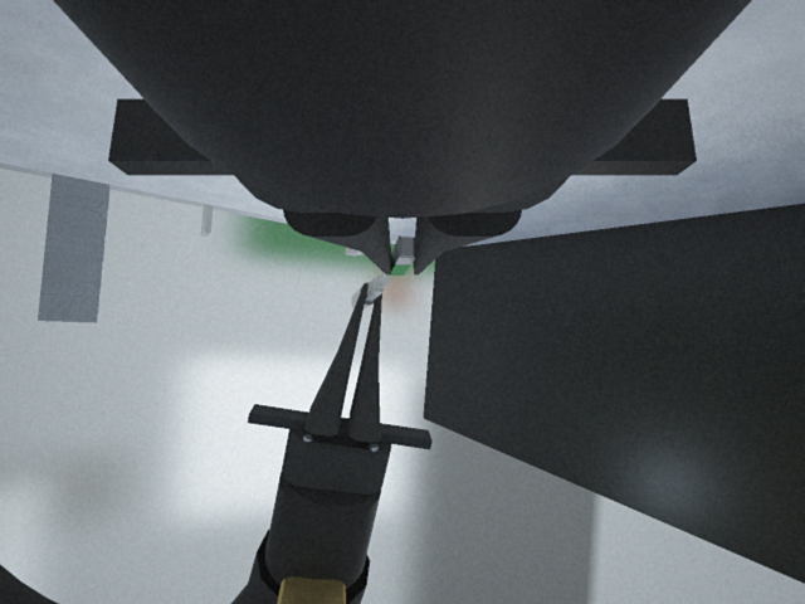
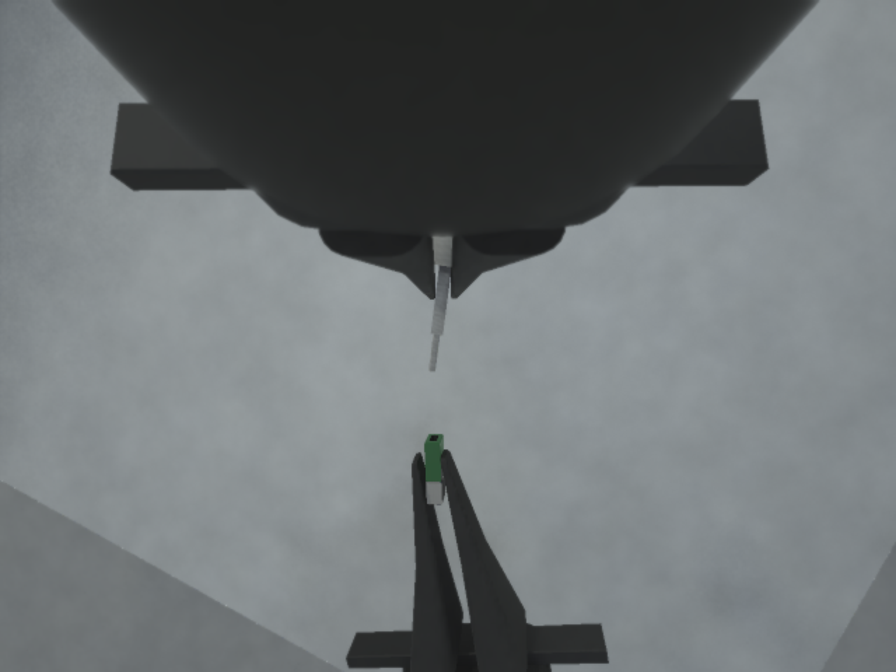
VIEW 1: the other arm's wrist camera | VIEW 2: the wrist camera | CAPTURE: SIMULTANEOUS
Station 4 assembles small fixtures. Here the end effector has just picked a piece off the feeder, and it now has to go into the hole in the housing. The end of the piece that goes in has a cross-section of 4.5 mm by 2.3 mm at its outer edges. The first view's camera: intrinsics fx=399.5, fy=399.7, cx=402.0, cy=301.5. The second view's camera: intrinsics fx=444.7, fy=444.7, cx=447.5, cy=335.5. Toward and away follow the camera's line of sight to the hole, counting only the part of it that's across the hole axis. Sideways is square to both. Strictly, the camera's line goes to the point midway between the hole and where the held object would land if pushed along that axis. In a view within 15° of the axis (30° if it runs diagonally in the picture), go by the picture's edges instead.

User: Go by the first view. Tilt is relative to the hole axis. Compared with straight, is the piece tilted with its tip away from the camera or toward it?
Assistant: It's tilted with its tip away from the camera.
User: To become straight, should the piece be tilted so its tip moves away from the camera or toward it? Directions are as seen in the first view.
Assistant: It should be tilted so its tip moves toward the camera.
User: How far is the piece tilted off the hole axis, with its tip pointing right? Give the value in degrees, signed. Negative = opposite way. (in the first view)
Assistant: 8
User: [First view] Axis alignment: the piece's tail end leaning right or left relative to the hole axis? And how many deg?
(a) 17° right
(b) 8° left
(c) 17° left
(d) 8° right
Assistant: b
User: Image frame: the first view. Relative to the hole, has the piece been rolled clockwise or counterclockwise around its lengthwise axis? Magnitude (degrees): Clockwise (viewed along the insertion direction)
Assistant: Counterclockwise, 9°
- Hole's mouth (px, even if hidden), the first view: (396, 266)
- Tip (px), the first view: (388, 276)
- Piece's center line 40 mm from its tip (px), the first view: (367, 294)
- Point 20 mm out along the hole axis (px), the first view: (389, 278)
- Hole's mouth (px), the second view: (433, 438)
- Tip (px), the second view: (432, 369)
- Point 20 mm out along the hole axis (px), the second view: (431, 383)
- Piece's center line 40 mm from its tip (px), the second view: (447, 252)
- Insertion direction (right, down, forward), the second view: [0.03, 0.98, 0.21]
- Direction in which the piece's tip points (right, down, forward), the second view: [-0.13, 0.96, 0.24]
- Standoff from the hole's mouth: 24.2 mm
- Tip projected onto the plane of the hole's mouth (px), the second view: (434, 435)
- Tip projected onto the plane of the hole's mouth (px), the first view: (396, 261)
